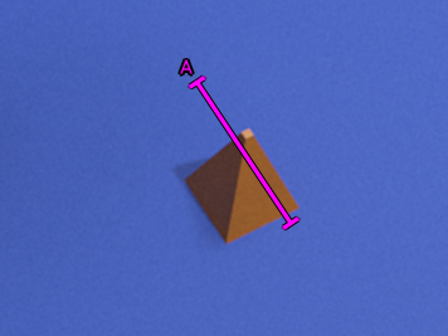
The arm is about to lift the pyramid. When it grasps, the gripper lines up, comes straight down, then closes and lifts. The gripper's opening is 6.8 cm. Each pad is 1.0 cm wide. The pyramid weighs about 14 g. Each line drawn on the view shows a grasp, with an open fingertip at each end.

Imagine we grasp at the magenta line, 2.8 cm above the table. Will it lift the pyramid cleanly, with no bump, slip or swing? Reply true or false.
true
